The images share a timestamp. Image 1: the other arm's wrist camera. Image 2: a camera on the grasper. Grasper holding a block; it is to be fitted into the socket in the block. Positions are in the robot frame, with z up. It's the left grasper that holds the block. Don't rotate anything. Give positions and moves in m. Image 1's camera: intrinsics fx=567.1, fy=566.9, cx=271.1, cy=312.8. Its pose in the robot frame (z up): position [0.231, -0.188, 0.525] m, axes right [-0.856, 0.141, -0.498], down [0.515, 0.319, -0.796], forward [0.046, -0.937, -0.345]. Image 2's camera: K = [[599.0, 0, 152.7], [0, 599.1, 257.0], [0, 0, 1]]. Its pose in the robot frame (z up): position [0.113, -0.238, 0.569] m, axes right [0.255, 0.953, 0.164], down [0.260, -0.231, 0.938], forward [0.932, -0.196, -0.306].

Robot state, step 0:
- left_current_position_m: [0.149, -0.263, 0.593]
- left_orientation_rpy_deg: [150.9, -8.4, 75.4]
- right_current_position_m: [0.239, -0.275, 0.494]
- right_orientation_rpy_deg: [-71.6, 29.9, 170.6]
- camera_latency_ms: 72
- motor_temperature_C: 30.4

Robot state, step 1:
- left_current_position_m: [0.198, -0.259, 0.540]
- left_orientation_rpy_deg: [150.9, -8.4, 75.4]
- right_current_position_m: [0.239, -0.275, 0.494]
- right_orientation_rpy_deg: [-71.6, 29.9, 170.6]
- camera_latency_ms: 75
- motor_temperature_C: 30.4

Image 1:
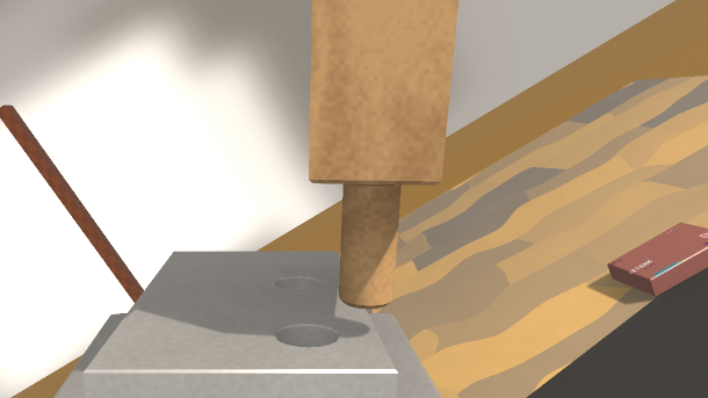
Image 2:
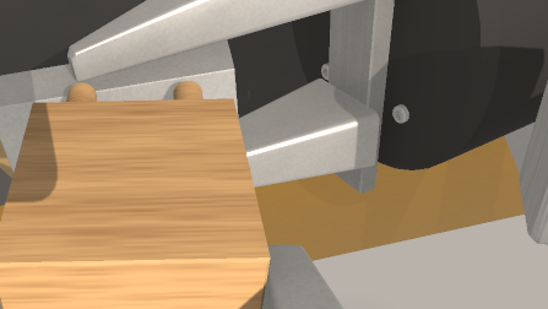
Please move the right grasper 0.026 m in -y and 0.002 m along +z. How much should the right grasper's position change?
[0.000, -0.026, 0.002]
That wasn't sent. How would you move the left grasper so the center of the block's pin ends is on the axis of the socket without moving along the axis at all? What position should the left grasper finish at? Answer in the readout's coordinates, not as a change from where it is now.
[0.205, -0.260, 0.544]
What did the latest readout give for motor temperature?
30.4 C
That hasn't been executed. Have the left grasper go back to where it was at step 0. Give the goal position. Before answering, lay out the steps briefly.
Now at [0.198, -0.259, 0.540]
Move by [-0.049, -0.004, 0.053]
x: 0.198 - 0.049 = 0.149
y: -0.259 - 0.004 = -0.263
z: 0.540 + 0.053 = 0.593
Final answer: [0.149, -0.263, 0.593]
